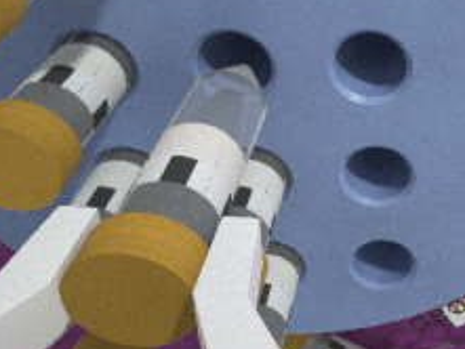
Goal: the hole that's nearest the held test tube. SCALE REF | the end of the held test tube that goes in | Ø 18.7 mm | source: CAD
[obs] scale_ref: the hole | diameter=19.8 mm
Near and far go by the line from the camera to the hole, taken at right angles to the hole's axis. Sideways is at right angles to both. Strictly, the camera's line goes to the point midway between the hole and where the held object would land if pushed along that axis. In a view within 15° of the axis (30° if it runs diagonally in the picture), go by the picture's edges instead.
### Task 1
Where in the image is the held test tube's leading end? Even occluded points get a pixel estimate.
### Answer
[244, 72]

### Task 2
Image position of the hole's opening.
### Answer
[233, 68]

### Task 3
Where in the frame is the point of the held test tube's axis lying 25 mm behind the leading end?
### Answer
[219, 121]

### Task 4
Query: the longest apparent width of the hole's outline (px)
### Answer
78

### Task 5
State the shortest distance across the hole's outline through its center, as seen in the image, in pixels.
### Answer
62

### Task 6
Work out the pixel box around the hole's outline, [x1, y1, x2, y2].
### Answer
[195, 34, 270, 100]

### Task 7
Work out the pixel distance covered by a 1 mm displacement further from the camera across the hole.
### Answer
3.2

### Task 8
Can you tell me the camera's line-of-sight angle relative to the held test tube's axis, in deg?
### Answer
32

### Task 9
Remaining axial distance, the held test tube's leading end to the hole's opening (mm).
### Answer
0.1 mm

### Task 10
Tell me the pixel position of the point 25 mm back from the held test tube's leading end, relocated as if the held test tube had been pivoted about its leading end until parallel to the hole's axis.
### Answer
[219, 121]

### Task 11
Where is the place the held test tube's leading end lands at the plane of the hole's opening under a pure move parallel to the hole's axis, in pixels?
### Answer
[244, 71]
